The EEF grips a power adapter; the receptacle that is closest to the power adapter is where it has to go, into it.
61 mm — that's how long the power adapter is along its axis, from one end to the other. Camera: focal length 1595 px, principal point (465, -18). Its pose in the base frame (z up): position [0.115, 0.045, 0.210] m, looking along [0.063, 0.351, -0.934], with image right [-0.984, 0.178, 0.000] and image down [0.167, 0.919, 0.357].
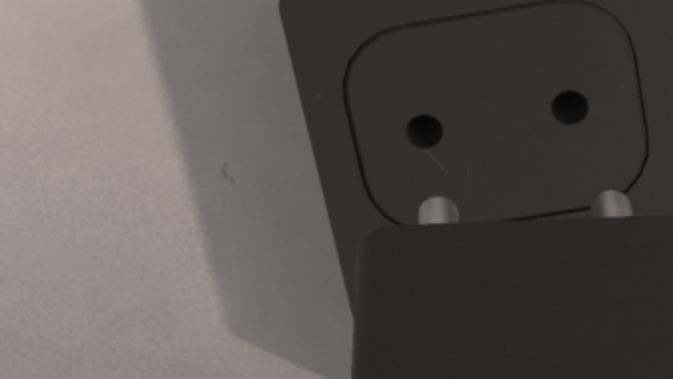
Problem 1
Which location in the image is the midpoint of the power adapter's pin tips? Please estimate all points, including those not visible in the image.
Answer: (524, 208)
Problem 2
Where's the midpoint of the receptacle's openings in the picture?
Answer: (496, 119)
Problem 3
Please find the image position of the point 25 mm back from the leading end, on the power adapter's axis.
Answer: (542, 345)
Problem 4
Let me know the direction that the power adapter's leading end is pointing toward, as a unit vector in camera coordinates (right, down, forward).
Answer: [-0.04, -0.40, 0.92]
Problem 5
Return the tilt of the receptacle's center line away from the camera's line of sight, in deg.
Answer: 25.9°
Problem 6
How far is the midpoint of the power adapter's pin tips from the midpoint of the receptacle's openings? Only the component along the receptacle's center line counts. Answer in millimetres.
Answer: 30.1 mm
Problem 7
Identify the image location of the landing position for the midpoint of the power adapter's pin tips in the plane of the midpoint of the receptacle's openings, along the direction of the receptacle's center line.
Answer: (516, 93)
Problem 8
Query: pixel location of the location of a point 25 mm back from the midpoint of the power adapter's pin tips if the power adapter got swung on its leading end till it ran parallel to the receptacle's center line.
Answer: (533, 336)
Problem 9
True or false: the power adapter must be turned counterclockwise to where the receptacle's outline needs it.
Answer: True
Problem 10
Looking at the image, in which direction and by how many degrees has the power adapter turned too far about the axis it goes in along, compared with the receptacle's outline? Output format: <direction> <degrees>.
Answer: clockwise 9.1
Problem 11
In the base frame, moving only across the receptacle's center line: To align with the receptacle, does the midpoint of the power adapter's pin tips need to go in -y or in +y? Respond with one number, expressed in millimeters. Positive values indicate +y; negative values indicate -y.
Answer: 3.2
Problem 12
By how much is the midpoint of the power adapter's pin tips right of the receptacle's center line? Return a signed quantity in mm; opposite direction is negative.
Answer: 2.6
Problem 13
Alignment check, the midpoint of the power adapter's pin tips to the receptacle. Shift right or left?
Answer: Left
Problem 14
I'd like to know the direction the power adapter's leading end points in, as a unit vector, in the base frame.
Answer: [0.03, -0.05, -1.00]
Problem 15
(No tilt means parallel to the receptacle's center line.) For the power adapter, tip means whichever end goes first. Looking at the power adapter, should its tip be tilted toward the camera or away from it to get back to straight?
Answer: away
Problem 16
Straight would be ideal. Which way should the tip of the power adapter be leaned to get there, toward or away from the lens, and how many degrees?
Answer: Away from the lens, 2.5°
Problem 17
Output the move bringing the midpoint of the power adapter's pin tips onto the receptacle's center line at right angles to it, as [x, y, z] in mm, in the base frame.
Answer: [3.0, 3.2, 0.0]
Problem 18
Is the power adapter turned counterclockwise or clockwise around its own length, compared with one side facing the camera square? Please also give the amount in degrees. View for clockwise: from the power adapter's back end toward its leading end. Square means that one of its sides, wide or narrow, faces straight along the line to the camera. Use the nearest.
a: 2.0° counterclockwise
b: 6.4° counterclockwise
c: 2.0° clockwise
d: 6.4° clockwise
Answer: d
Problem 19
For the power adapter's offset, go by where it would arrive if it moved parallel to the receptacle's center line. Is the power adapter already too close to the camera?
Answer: Yes
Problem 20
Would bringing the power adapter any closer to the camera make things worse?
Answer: Yes
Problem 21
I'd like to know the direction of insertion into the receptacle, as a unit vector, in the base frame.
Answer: [0.00, 0.00, -1.00]
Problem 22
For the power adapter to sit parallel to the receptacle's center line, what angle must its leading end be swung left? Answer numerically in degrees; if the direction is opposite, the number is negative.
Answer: -2.0
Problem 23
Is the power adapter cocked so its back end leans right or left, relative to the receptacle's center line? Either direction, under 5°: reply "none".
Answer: none
